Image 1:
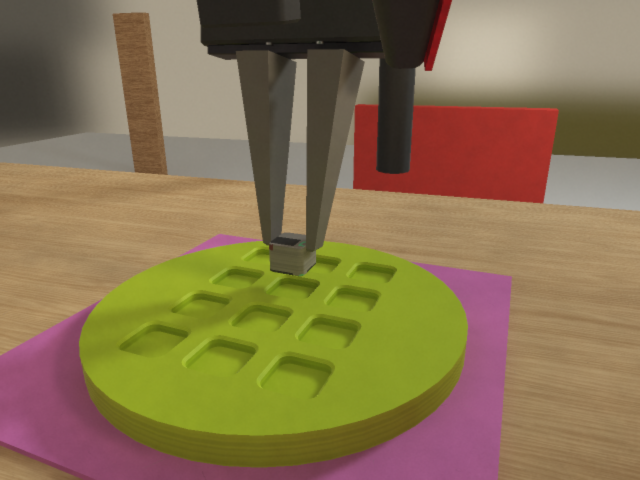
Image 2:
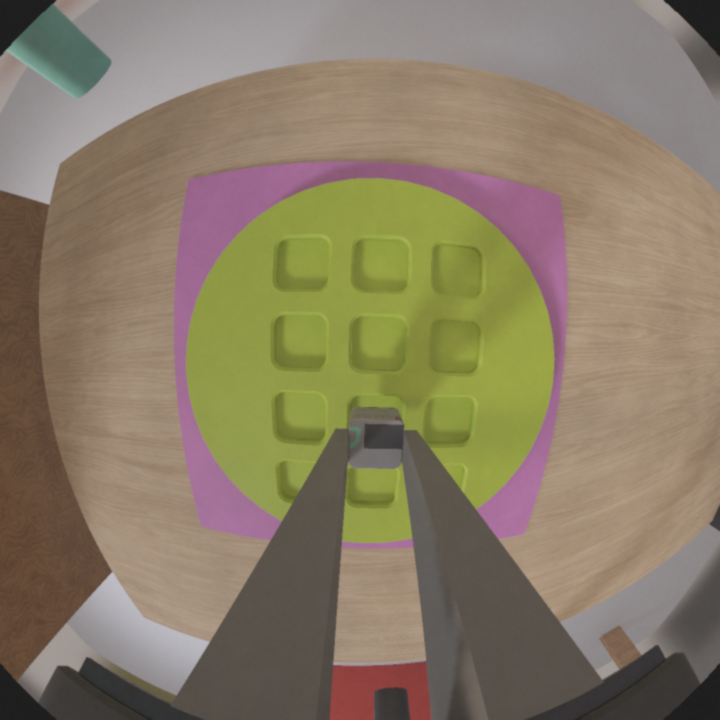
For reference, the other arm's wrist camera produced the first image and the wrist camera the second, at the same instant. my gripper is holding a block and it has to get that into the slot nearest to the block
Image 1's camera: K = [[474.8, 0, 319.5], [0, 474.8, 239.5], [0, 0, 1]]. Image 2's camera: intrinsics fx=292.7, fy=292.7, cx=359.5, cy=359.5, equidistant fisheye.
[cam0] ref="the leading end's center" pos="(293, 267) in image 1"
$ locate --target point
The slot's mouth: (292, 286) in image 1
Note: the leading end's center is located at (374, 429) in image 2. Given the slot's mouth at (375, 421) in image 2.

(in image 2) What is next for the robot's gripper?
It's lined up and straight, so guide it straight in.
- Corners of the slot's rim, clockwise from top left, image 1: (262, 292), (282, 274), (320, 281), (303, 299)
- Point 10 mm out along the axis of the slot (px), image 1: (291, 273)
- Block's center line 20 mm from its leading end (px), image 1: (292, 240)
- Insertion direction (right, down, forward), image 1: [0.00, 0.94, 0.35]
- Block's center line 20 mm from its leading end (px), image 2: (375, 444)
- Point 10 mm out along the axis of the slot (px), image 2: (376, 427)
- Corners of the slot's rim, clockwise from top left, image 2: (350, 395), (403, 396), (400, 445), (349, 444)
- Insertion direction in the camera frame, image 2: [0.01, -0.12, 0.99]
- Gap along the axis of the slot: 15.4 mm
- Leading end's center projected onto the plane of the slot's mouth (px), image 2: (373, 420)
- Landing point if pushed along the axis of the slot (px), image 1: (293, 287)
